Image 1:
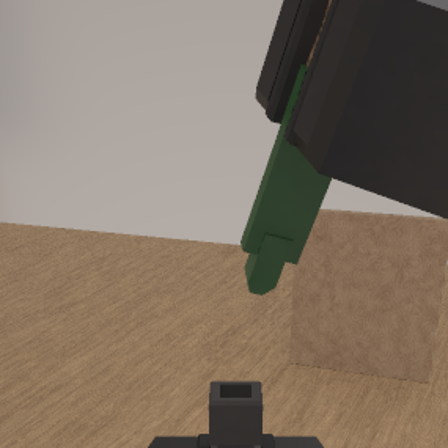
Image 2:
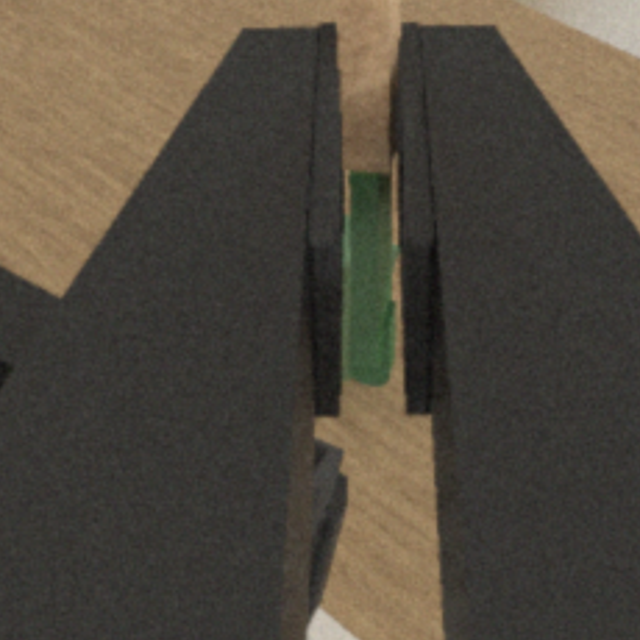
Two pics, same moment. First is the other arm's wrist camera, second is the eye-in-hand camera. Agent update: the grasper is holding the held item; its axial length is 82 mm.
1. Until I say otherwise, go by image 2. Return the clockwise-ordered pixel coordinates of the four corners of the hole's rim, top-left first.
[290, 432], [328, 449], [314, 470], [275, 454]
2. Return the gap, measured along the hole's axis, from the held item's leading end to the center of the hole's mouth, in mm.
11.7 mm
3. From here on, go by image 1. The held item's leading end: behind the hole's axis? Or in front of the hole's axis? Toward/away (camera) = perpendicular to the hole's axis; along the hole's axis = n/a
Behind
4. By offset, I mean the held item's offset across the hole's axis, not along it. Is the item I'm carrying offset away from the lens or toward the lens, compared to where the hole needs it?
It's offset away from the lens.
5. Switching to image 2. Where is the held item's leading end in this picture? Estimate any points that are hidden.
[373, 379]
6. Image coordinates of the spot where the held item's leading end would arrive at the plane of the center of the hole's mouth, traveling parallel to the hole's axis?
[340, 485]
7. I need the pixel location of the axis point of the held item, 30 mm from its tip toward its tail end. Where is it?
[370, 105]
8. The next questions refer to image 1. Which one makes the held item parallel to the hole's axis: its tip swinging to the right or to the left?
Right
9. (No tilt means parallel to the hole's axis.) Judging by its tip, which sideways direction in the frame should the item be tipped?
Right
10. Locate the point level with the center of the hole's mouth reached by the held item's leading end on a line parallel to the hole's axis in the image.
[253, 375]
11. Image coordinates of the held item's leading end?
[254, 290]
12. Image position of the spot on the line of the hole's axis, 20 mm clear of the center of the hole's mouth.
[235, 232]
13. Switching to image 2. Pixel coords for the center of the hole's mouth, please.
[302, 451]
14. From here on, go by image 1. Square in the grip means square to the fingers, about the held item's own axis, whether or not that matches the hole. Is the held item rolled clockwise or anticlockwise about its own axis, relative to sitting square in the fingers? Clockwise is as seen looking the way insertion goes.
Clockwise
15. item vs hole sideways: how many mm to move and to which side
2.3 mm, left
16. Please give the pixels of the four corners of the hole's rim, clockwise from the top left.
[220, 384], [251, 384], [251, 397], [219, 397]
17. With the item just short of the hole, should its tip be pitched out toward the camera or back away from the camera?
Out toward the camera
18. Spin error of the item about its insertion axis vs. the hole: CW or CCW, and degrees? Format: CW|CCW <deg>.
CCW 10
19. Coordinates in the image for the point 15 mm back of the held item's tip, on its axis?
[297, 176]
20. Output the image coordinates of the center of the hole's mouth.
[235, 390]
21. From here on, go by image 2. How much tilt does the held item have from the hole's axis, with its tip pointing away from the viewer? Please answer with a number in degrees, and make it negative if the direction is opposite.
16
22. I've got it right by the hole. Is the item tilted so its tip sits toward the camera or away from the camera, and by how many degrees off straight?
Tip away from the camera, 16°
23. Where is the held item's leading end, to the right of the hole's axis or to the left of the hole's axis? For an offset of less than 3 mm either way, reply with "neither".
Right
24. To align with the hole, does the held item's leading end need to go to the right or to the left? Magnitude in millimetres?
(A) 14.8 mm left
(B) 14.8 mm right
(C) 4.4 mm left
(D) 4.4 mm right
C
